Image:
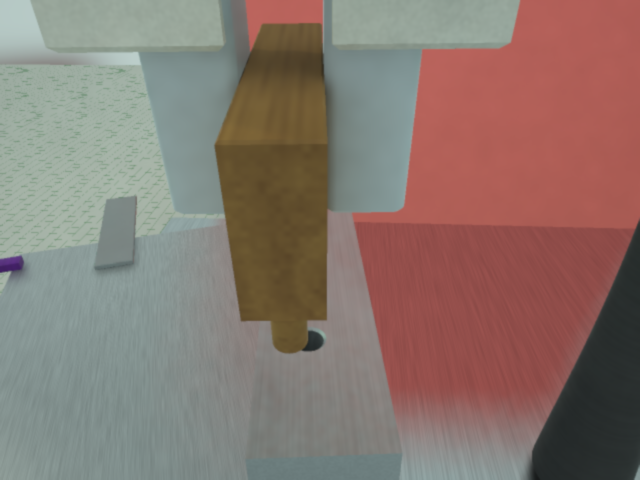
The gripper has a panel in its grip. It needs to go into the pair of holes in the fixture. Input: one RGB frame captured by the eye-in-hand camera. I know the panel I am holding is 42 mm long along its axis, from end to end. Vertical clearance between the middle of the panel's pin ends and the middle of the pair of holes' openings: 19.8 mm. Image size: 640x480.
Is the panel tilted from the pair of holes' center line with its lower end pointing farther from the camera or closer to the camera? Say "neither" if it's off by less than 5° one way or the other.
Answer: Farther

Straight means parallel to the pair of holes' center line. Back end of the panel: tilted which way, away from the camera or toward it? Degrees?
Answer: Toward the camera, 6.1°

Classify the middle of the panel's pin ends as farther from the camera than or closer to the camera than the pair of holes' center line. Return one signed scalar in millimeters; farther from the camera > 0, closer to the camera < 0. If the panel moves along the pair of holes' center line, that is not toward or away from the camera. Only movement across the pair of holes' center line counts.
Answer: -20.1

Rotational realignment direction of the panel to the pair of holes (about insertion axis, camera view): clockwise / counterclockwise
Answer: counterclockwise

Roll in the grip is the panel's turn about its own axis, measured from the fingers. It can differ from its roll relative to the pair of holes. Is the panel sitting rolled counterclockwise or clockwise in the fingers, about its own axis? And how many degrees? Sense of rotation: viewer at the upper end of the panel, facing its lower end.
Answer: 0.0°

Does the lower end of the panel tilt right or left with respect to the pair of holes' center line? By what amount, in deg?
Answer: Right, 0.4°

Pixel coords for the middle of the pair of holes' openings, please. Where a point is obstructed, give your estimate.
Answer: [307, 286]

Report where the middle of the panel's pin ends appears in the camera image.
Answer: [294, 267]

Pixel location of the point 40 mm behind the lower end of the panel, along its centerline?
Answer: [284, 75]

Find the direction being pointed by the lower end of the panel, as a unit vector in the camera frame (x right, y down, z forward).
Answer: [0.01, 0.80, 0.59]

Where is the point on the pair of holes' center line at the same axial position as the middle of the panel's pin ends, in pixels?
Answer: [305, 221]
